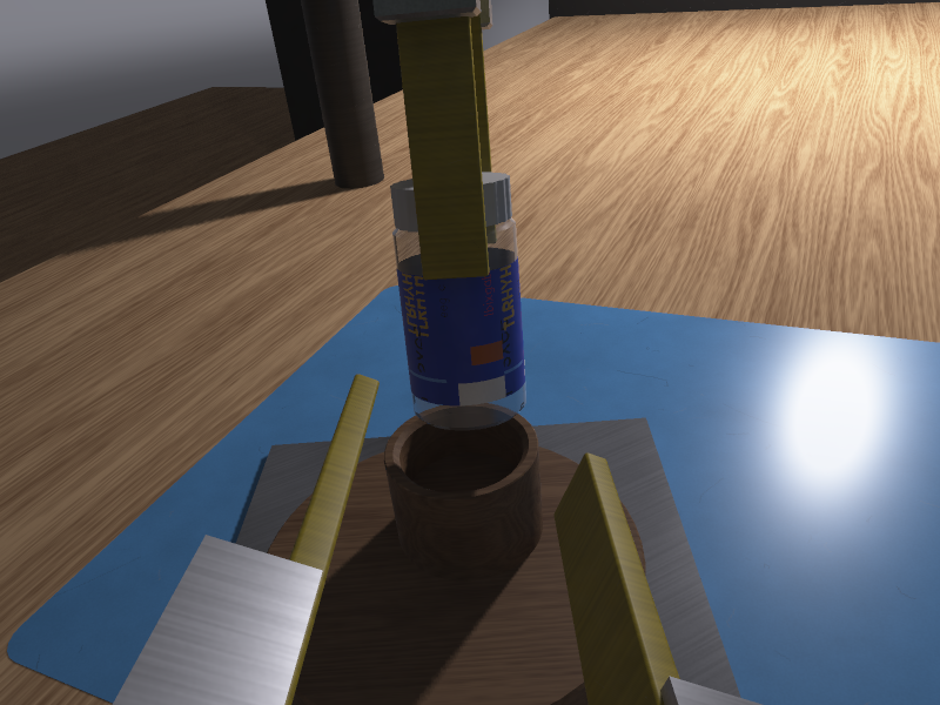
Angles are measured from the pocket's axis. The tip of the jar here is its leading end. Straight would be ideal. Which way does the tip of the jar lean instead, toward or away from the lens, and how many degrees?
Toward the lens, 11°
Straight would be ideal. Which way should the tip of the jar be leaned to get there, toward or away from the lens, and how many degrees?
Away from the lens, 11°
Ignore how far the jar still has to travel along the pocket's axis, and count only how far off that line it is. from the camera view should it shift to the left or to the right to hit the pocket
to the left
